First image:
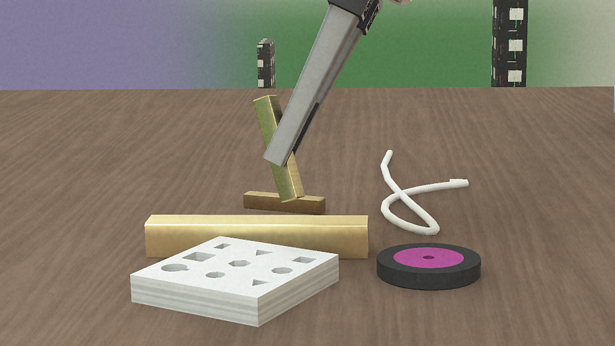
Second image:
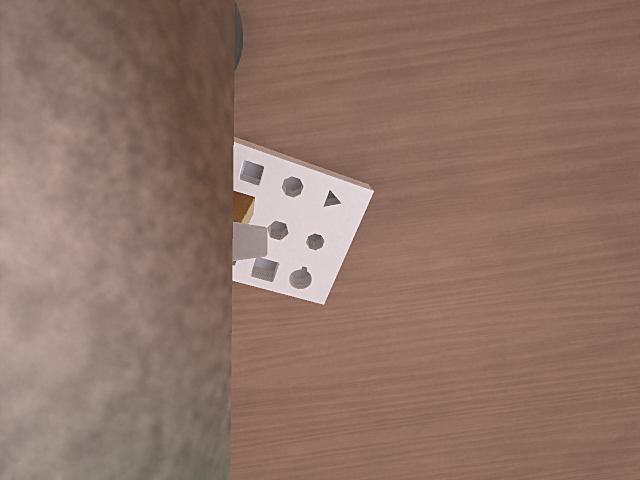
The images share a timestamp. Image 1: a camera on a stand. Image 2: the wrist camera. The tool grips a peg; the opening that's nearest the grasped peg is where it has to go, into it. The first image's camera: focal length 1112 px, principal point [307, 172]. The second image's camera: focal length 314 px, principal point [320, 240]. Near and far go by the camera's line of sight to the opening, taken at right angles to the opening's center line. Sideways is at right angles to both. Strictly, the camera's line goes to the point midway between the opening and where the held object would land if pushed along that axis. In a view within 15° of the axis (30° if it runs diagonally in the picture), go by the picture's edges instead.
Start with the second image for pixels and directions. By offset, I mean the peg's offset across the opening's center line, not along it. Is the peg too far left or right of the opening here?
right

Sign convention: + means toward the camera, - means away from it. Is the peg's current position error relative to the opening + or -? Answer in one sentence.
The error is -.

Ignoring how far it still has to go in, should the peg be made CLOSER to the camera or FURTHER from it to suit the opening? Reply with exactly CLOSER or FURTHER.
CLOSER

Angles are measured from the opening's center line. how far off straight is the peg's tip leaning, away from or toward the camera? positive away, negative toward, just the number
-21.9°

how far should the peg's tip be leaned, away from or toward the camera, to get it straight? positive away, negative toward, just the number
+21.9°

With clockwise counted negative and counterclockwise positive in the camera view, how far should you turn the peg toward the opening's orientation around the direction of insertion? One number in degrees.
-5.7°

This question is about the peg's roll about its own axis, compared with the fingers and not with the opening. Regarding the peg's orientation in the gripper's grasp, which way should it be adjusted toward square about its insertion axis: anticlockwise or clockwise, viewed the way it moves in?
Anticlockwise
